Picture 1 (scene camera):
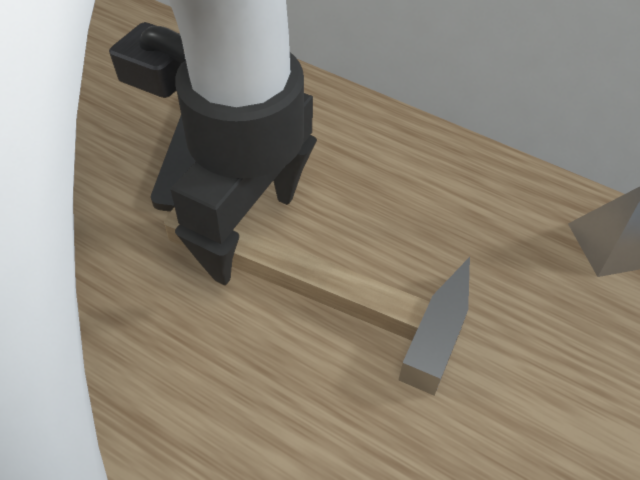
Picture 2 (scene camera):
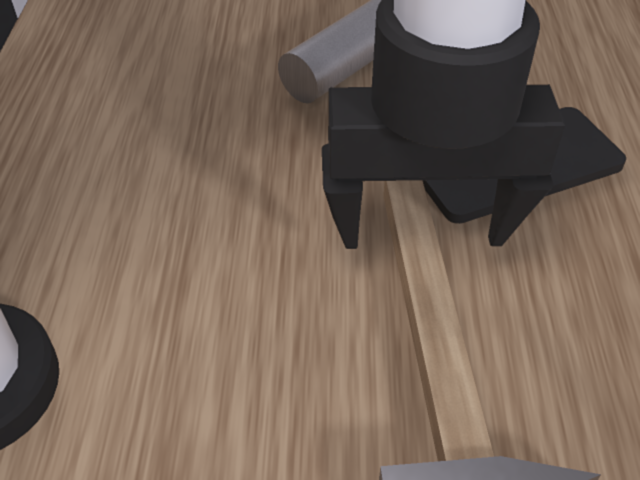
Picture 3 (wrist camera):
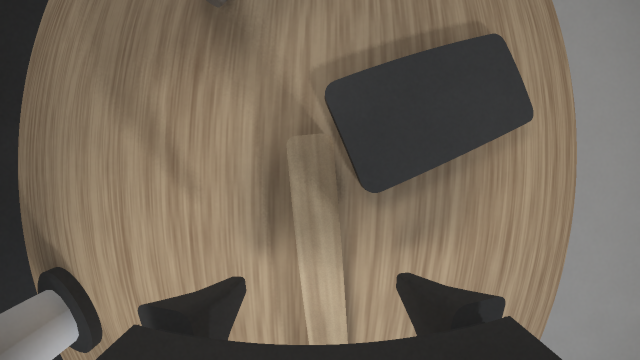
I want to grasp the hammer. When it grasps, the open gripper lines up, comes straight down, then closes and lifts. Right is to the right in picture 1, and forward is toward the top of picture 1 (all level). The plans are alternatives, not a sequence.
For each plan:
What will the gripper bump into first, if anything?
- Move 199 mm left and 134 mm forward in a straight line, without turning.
The steel rod
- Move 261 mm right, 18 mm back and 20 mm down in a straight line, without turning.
The hammer
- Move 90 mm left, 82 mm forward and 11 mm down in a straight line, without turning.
Nothing
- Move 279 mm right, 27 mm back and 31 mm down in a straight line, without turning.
The hammer
